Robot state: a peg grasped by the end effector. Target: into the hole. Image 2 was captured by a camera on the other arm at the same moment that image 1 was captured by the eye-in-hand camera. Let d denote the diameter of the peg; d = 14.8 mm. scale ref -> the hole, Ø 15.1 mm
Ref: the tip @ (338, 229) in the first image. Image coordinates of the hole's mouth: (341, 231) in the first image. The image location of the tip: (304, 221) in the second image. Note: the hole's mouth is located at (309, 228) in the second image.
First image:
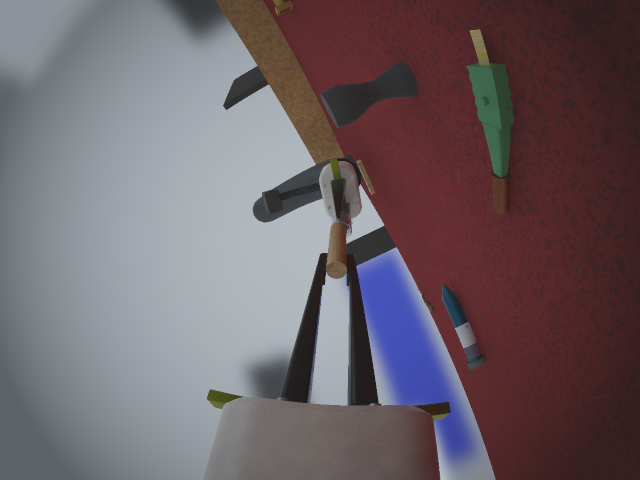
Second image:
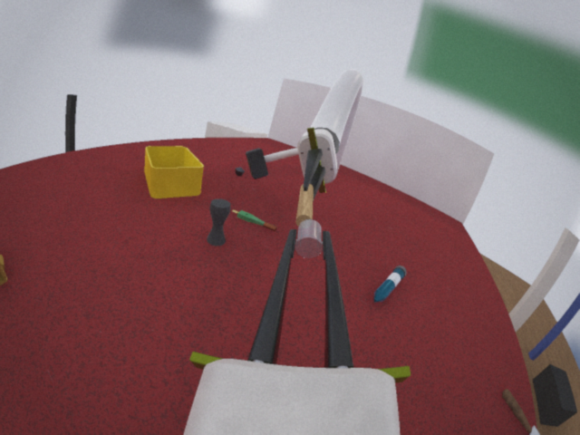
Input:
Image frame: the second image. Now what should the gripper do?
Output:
Shift the peg 5.7 mm to the right and 2.6 mm further from the camera. Then slide it straight in.
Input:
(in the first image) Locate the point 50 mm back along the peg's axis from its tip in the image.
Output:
(337, 255)
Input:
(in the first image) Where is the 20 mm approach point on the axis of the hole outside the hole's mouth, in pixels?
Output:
(341, 240)
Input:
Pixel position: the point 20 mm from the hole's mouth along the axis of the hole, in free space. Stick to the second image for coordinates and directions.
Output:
(310, 216)
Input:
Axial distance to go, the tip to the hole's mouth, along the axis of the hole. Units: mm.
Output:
6.7 mm
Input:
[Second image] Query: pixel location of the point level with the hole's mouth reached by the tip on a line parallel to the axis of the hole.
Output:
(303, 225)
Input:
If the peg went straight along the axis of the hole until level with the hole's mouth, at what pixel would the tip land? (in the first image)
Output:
(338, 226)
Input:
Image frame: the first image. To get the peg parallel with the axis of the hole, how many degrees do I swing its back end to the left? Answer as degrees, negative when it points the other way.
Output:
0
